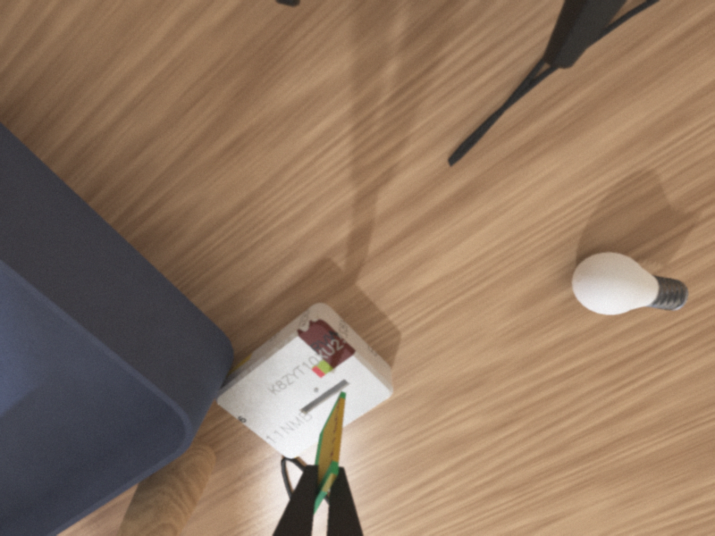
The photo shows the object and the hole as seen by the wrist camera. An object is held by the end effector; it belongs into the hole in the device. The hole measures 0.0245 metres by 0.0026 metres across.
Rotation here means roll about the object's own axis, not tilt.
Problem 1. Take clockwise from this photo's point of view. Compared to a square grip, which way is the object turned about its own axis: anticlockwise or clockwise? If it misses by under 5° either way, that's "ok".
Clockwise
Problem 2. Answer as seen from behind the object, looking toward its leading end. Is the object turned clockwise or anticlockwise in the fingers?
Clockwise
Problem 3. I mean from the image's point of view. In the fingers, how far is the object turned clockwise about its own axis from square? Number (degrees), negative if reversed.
+16
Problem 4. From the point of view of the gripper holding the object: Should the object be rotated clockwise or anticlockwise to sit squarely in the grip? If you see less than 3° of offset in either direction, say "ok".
Anticlockwise
